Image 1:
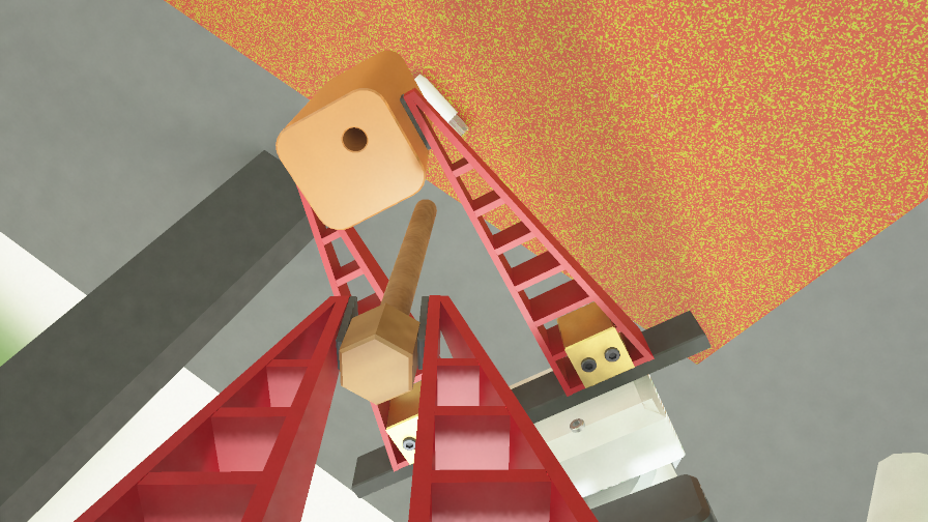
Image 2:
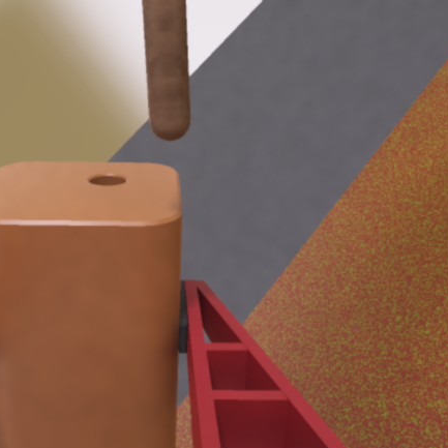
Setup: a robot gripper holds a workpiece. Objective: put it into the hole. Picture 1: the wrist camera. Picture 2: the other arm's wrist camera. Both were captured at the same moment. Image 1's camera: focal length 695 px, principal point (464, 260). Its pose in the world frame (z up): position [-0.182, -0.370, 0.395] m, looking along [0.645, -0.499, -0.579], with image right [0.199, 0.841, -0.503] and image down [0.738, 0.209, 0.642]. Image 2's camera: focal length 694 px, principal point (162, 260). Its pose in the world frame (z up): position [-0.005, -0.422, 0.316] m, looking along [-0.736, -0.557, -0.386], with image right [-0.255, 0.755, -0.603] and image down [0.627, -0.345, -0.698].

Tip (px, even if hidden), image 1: (426, 206)
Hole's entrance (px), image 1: (354, 139)
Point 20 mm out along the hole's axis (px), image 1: (343, 162)
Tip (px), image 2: (170, 140)
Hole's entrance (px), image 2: (107, 179)
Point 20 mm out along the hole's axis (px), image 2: (105, 55)
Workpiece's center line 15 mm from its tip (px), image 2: (165, 21)
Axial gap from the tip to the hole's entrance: 12.0 mm
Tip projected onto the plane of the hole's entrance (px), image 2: (169, 224)
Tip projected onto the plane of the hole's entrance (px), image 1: (428, 190)

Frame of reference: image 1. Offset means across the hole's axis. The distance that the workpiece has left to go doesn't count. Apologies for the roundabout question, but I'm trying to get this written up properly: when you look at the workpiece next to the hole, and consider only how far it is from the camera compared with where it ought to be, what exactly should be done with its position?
Move it closer to the camera

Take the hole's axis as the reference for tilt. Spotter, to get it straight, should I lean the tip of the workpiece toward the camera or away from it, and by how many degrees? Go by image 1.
Away from the camera, 2°

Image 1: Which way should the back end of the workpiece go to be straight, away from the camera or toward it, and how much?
Toward the camera, 2 degrees.

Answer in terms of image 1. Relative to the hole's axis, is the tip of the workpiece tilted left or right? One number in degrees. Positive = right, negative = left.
4

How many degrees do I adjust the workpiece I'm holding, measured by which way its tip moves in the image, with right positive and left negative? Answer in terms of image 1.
-4°
